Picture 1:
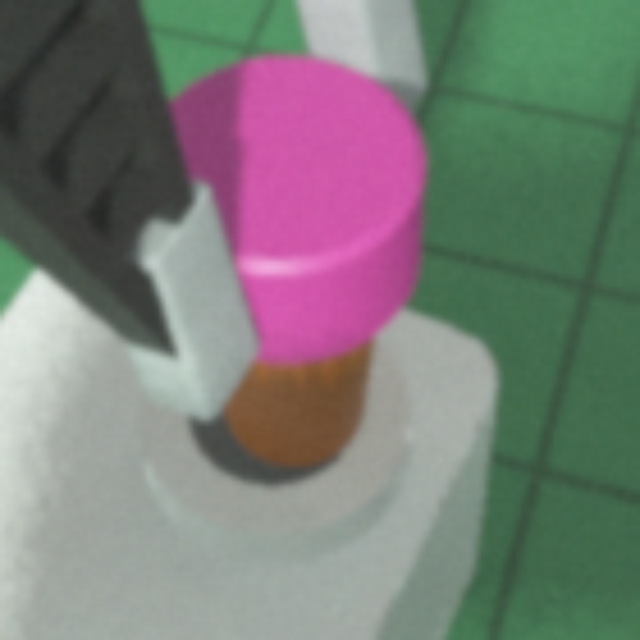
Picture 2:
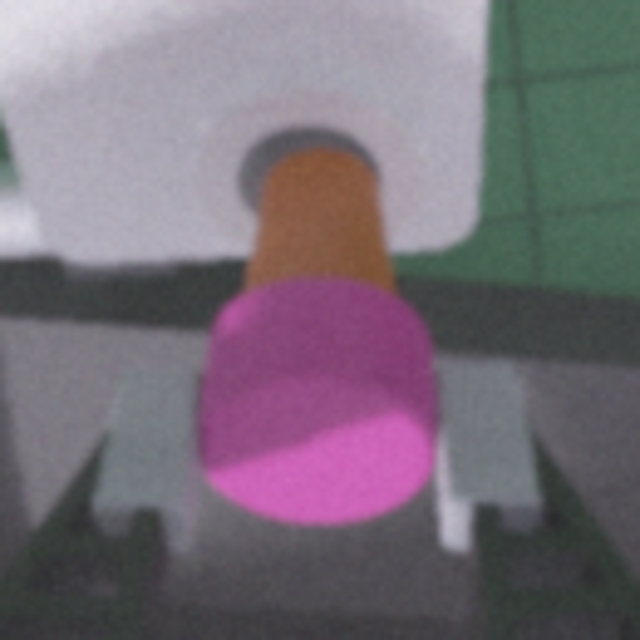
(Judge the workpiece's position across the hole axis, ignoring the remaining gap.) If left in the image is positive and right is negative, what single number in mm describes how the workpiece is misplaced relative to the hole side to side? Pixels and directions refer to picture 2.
-1.8 mm
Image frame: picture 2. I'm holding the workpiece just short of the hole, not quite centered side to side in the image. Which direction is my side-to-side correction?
Leftward.
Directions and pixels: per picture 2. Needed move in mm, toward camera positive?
2.0 mm
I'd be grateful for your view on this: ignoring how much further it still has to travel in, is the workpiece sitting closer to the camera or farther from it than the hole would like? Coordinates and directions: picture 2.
farther
